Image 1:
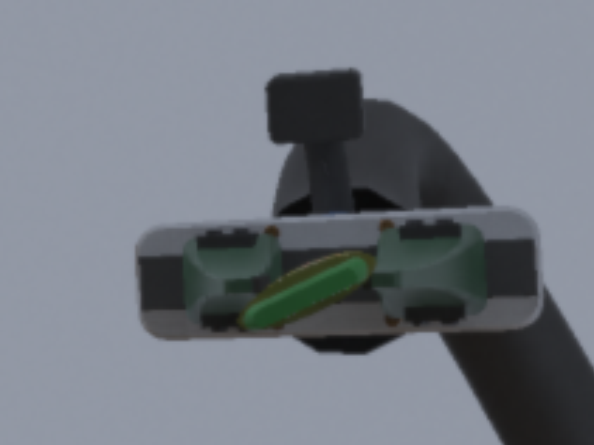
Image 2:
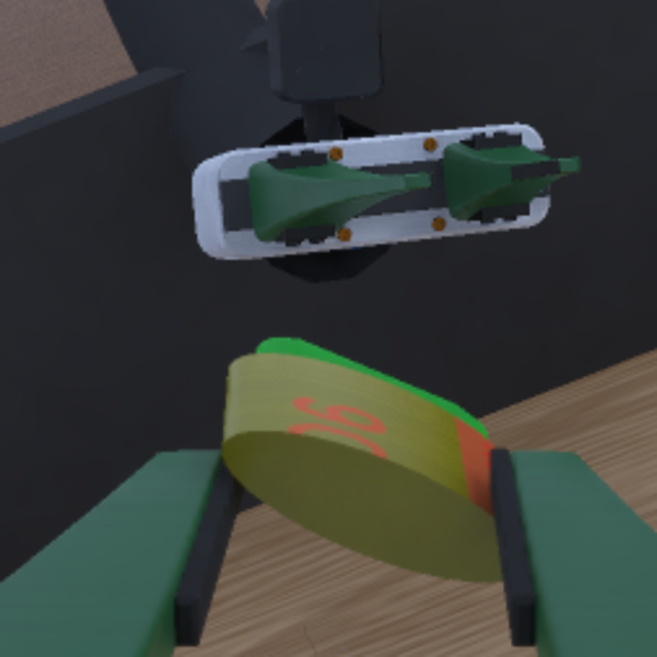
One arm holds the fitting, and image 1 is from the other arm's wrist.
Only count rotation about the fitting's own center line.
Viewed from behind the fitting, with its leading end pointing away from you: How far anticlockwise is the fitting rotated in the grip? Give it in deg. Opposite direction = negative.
-24
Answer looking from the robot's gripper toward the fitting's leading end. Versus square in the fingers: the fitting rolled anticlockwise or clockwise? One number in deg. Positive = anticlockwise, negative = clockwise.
-24
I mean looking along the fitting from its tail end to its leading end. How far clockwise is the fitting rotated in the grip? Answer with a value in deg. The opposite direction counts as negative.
+24
